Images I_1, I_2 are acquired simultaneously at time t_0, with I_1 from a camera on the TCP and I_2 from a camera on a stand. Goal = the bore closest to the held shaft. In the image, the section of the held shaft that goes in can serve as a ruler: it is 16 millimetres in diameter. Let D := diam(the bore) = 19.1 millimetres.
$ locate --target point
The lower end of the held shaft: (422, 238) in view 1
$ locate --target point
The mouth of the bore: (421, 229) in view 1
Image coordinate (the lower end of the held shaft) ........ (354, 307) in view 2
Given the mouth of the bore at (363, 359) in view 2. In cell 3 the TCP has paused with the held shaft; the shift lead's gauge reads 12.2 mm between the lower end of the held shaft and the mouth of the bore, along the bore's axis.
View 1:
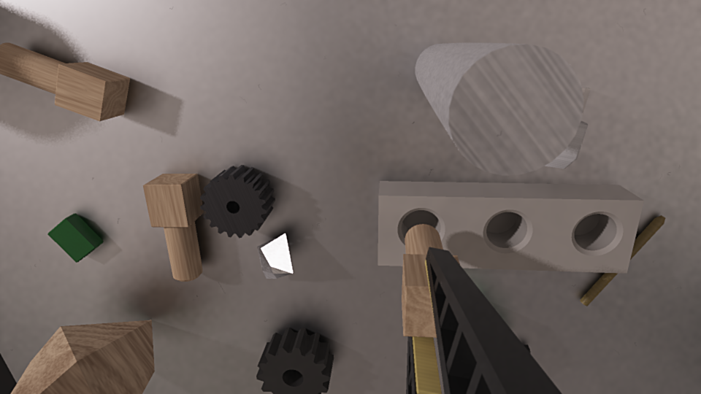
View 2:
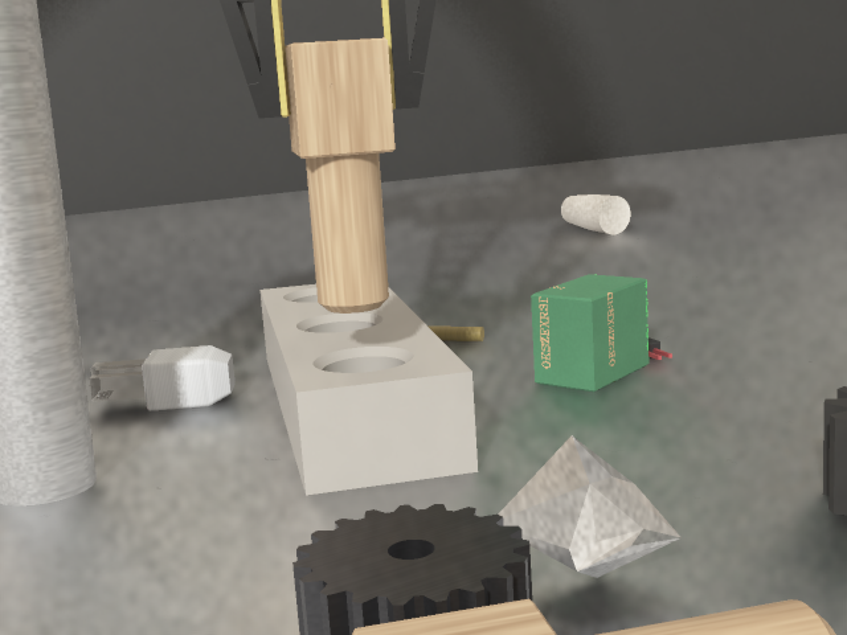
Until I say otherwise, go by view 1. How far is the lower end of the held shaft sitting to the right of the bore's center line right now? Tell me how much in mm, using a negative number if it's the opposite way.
-0.2
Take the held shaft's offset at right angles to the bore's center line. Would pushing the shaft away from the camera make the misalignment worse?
No
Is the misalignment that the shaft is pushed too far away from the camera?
No
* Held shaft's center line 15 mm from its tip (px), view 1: (424, 253)
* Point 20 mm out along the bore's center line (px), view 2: (356, 272)
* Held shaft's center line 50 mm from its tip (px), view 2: (336, 79)
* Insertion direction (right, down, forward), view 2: [0.07, 0.97, 0.22]
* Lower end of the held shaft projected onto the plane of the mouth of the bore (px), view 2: (358, 360)
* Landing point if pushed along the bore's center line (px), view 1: (420, 227)
